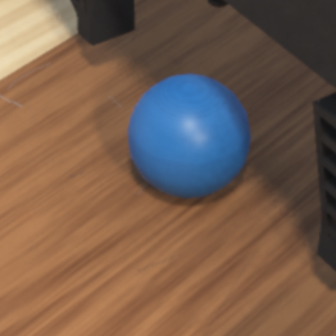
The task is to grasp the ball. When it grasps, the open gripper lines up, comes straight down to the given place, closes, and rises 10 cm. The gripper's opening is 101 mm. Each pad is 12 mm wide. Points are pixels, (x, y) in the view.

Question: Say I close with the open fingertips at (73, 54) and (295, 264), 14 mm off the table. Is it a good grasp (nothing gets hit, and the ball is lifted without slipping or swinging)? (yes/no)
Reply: yes
